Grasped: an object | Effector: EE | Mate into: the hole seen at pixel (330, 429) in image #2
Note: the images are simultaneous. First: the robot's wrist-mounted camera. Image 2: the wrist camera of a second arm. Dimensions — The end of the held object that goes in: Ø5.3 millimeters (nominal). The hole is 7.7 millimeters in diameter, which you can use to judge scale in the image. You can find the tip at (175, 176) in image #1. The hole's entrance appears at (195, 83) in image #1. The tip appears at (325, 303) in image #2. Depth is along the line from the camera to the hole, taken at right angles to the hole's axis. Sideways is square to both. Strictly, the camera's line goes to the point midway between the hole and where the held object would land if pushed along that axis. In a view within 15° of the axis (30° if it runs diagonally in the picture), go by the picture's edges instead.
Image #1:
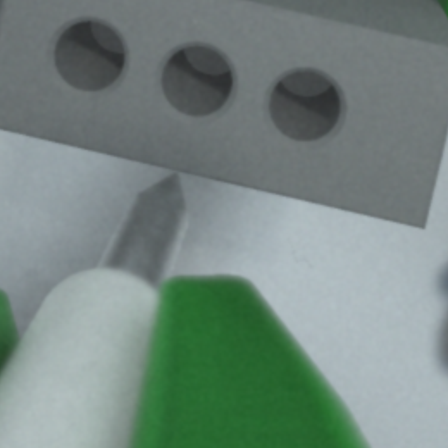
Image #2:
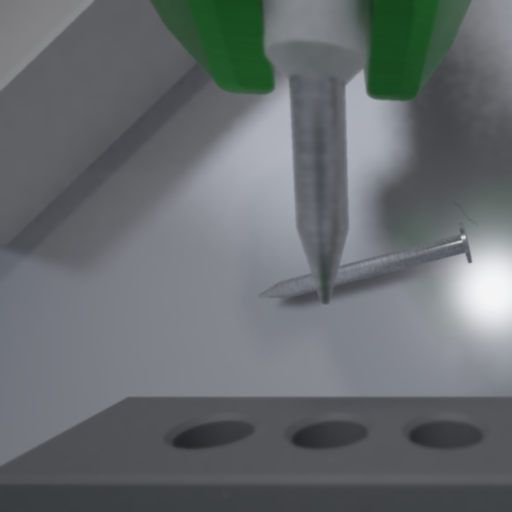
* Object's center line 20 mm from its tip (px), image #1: (120, 303)
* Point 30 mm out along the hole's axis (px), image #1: (135, 215)
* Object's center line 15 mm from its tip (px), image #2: (320, 155)
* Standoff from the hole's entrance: 12.3 mm
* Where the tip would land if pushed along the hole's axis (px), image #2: (331, 411)
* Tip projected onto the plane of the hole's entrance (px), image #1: (194, 127)
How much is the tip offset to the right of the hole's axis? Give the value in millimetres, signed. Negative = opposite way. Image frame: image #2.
0.3
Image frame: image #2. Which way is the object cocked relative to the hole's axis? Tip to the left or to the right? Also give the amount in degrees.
Left, 1.3°
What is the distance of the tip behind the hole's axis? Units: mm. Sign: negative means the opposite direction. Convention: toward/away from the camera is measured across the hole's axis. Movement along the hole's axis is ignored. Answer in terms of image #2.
4.8
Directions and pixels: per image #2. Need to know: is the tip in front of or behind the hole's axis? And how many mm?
Behind, 4.8 mm
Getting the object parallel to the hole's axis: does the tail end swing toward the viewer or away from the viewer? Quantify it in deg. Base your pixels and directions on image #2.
Toward, 1.0°
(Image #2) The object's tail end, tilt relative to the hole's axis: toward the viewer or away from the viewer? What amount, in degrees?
Away, 1.0°
